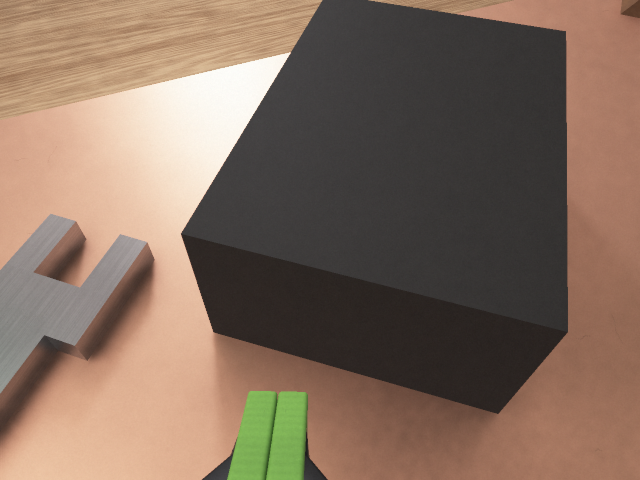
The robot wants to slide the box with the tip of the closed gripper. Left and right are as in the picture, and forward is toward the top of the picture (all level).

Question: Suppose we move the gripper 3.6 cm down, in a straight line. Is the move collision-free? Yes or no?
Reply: Yes

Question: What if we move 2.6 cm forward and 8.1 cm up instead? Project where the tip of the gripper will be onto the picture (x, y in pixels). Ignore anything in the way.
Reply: (259, 101)

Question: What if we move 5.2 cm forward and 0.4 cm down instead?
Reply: (287, 266)

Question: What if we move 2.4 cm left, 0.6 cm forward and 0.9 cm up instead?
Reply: (182, 386)

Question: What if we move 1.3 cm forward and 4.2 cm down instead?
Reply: (286, 423)
